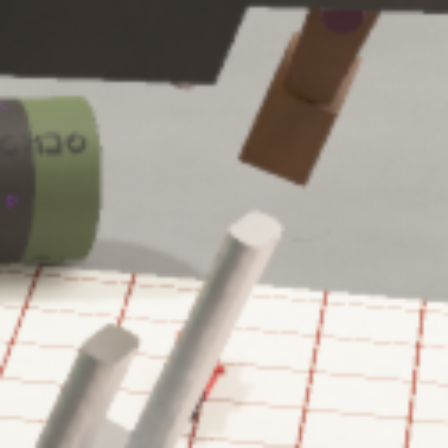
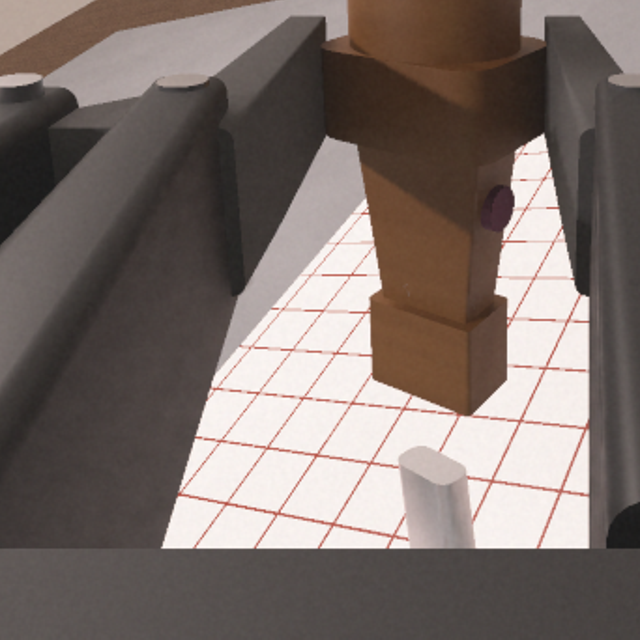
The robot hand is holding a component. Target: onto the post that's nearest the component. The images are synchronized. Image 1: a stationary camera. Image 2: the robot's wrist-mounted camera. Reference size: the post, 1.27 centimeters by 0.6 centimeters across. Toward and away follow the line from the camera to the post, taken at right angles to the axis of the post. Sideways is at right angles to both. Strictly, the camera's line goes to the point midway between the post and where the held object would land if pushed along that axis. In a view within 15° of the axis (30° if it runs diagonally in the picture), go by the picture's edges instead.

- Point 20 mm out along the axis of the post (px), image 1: (309, 119)

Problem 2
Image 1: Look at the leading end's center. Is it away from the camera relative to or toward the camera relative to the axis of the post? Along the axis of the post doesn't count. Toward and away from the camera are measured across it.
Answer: Toward
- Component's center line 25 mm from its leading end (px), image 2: (437, 228)
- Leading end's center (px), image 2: (439, 380)

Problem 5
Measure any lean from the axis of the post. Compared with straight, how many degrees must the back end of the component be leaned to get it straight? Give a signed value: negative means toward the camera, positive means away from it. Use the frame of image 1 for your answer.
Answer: +8°

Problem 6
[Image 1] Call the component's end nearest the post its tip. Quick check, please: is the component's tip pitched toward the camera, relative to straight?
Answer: No
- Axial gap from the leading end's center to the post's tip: 16.7 mm
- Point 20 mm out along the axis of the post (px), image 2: (416, 348)

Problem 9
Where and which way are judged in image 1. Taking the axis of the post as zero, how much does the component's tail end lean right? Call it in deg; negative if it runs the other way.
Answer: -2

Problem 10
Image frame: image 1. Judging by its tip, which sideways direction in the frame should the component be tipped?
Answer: Left
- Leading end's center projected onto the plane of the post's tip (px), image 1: (238, 237)
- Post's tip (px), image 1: (256, 229)
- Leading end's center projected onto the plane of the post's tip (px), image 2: (451, 479)

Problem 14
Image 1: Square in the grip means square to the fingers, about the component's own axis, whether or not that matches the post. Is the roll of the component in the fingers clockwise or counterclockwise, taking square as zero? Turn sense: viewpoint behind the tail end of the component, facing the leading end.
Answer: Clockwise
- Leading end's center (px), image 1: (283, 146)

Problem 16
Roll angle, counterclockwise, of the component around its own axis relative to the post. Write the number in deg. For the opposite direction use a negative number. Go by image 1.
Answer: +13

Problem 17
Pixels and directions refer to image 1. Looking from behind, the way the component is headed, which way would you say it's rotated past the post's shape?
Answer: Counterclockwise.
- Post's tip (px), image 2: (431, 464)
